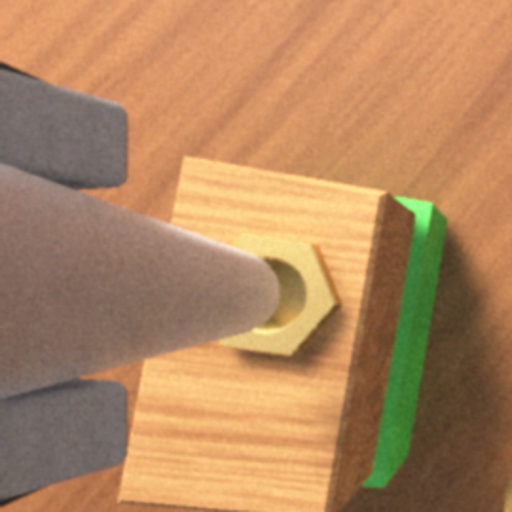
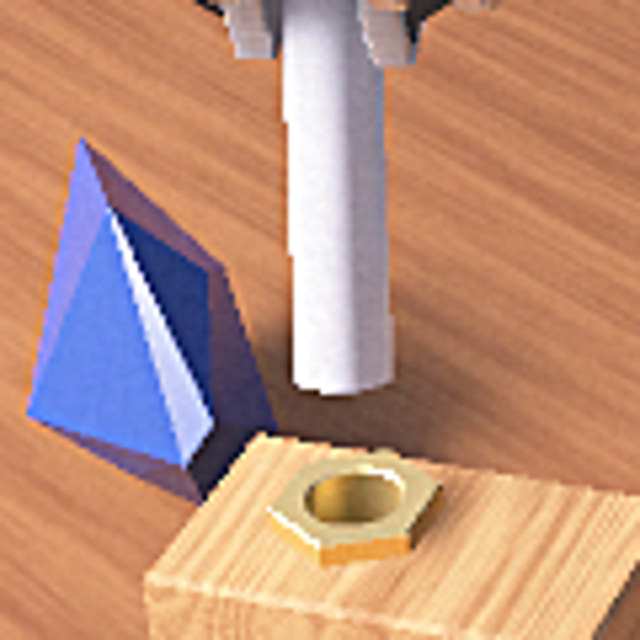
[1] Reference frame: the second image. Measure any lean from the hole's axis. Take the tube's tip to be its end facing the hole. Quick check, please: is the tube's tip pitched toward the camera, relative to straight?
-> Yes
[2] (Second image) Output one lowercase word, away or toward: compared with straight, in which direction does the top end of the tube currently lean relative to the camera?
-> away
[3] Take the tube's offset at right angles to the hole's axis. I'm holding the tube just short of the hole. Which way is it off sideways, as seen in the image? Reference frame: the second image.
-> Right.
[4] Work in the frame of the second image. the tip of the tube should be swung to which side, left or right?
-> right
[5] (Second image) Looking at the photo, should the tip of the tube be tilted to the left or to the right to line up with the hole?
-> To the right.
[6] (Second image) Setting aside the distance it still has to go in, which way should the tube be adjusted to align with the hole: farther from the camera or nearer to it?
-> Nearer
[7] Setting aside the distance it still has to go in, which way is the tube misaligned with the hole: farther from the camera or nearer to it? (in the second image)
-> Farther
